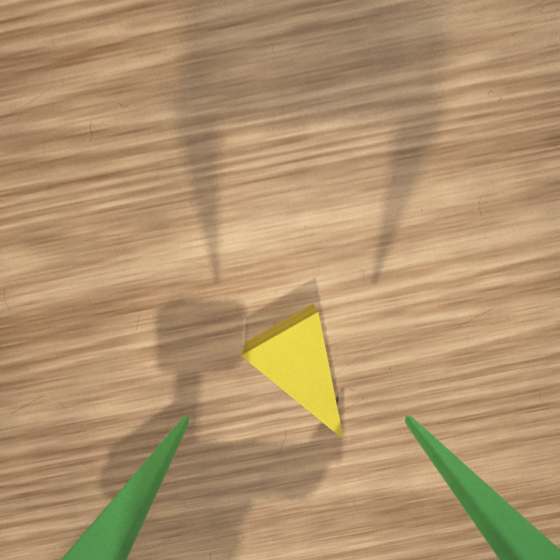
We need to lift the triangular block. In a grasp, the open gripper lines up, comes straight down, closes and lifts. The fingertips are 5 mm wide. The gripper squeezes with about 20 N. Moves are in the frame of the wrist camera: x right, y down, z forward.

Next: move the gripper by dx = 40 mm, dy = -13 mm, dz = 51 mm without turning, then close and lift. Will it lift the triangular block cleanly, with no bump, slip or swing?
No.

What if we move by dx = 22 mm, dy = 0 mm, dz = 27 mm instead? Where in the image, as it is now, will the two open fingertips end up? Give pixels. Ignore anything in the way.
[248, 392] and [423, 392]

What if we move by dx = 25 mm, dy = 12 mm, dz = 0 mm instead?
[249, 448] and [464, 447]

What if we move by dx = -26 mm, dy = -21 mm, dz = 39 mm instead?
[165, 347] and [327, 347]
